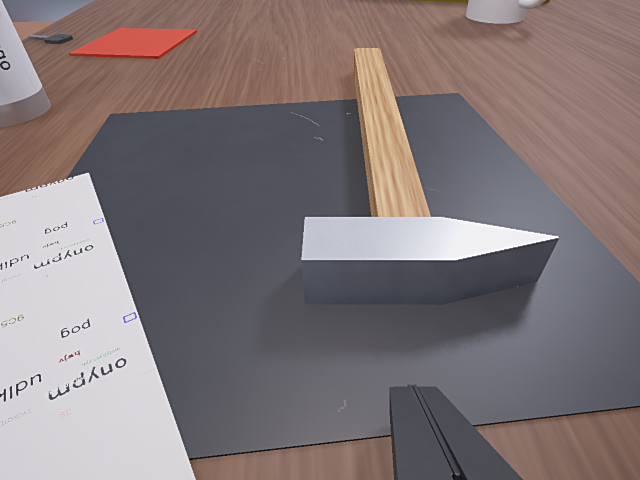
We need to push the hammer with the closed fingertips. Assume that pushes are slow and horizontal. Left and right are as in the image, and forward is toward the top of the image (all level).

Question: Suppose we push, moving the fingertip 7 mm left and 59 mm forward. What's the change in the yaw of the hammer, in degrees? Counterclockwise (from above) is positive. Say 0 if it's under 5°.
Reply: -6

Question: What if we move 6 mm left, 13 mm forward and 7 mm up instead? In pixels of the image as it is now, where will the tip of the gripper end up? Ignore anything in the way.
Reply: [389, 347]

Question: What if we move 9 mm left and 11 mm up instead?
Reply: [386, 379]
